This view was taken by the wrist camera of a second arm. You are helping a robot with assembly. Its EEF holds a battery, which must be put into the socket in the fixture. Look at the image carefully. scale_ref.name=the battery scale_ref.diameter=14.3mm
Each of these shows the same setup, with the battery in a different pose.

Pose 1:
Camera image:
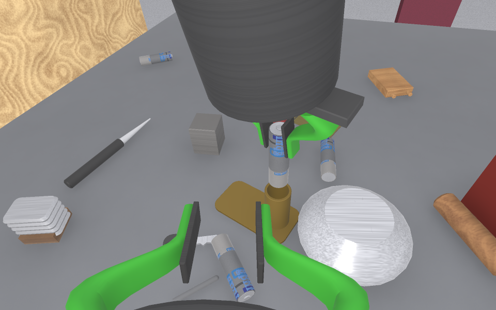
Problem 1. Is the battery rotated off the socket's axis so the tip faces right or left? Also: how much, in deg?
0°
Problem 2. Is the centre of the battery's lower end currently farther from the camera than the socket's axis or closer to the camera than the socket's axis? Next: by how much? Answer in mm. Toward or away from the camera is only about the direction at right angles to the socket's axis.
0.0 mm
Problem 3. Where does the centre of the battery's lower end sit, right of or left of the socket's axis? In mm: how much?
0.0 mm
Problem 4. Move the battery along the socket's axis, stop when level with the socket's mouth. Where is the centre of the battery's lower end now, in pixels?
(277, 190)

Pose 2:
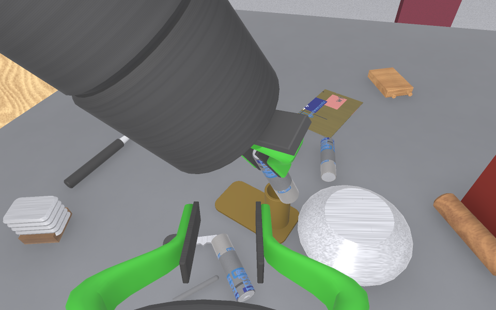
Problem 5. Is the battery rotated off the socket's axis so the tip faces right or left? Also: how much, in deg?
21° right
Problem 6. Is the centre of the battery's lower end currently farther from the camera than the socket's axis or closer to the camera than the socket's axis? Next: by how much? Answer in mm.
12.9 mm closer
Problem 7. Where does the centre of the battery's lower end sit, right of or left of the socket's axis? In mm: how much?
8.5 mm right
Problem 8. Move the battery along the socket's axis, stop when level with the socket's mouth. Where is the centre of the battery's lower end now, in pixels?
(288, 204)
